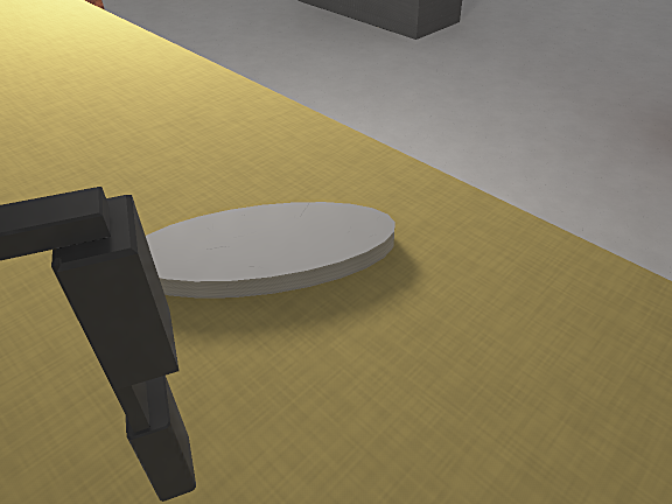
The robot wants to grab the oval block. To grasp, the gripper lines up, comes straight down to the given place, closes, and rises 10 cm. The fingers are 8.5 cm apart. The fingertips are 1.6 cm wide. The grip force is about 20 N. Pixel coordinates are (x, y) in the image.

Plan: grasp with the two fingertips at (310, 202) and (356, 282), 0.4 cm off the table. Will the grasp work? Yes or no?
Yes
